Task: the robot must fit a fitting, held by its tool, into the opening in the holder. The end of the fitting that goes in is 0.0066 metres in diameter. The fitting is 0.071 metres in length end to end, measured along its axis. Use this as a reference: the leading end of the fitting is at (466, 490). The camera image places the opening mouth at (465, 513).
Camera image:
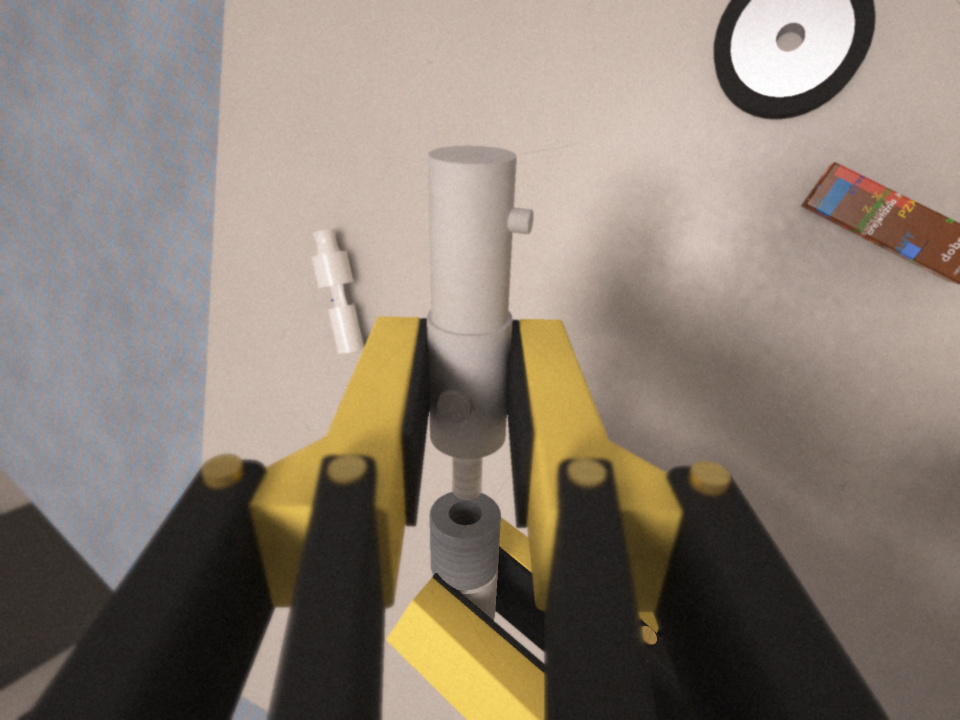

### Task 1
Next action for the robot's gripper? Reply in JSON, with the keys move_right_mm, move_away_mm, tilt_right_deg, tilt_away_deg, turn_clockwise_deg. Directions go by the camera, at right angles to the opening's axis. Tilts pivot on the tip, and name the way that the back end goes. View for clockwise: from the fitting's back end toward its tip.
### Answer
{"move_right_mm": -0.3, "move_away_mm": -0.2, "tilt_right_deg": 0, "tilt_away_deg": 0, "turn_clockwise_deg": 0}
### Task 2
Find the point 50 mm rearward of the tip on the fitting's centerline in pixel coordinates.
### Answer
(470, 276)
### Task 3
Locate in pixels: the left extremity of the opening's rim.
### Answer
(448, 512)
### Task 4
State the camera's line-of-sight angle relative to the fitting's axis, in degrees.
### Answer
48°
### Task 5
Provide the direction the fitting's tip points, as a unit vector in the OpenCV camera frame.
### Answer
[-0.02, 0.86, 0.52]
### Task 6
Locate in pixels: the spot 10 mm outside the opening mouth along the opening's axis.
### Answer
(465, 479)
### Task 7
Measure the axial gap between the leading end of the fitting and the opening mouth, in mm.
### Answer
7 mm
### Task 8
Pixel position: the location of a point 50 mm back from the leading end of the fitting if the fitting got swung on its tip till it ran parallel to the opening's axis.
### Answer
(471, 276)
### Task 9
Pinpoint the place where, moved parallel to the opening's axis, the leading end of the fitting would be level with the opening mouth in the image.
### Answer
(466, 512)
